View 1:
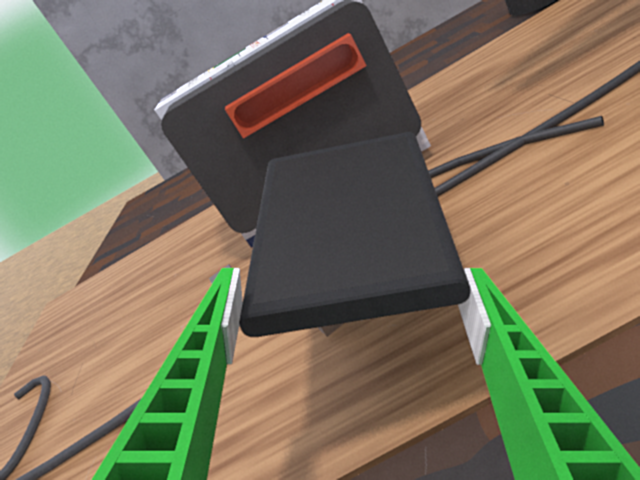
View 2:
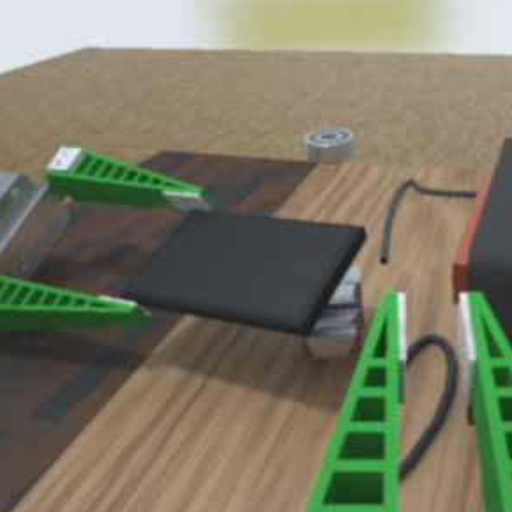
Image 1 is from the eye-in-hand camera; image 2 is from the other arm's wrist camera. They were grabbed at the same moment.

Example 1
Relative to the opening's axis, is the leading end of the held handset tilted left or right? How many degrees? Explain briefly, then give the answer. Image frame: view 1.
Leading end at (341, 154)
50 mm back along its center line: (345, 209)
If it were straight, that would be at (363, 192)
The difference has a component of 16.9 px left
At about 2.61 px/mm, that's 16.9 / 2.61 = 6.5 mm
Its back end leans asin(6.5 / 50) = 7° that way, so its leading end points right
Answer: right, 7°
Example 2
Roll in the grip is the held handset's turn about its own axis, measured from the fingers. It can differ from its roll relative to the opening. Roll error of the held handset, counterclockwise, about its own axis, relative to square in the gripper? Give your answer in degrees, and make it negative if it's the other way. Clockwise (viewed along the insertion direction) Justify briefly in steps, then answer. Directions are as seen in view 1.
Across its leading end, its midline runs from (270, 168) to (414, 139)
Square in the fingers, that would run from (268, 154) to (414, 154)
So it's rolled about 12° counterclockwise
Answer: +12
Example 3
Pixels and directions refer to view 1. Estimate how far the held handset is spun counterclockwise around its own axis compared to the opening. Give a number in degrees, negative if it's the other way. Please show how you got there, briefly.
Across its leading end, its midline runs from (270, 168) to (414, 139)
Matched to the opening, that would run from (278, 185) to (408, 121)
So it's rolled about 16° clockwise
Answer: -16
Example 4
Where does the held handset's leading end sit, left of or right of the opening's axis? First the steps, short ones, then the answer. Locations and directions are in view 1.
Leading end at (341, 154), opening at (295, 87)
Gap along the axis ≈ 61.2 mm
Pushed straight in, it lands at (323, 122)
Its miss has a component of 27.5 px right
Scale that way ≈ 1.83 px/mm
Offset = 27.5 / 1.83 = 15.0 mm
Answer: right
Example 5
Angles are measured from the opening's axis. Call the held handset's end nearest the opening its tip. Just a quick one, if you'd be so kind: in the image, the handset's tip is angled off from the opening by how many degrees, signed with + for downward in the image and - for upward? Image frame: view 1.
-8°
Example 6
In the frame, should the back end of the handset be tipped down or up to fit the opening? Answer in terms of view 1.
up
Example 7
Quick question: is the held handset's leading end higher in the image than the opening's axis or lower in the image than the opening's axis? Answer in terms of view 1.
lower
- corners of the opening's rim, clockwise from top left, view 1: (229, 110), (349, 39), (362, 64), (244, 134)
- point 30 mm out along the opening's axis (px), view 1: (301, 98)
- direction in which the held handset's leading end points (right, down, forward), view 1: [0.00, -0.54, 0.84]
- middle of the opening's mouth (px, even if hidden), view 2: (468, 238)
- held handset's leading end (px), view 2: (337, 278)
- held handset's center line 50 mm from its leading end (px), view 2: (251, 266)
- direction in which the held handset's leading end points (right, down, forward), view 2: [0.90, 0.11, -0.42]
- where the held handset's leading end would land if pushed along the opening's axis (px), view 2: (466, 290)
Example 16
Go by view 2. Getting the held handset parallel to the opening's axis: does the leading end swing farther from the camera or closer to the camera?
farther
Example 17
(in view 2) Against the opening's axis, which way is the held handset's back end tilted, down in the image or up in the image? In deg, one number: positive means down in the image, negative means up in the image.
-2
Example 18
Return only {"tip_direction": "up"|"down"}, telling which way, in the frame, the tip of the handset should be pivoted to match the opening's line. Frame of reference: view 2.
{"tip_direction": "up"}
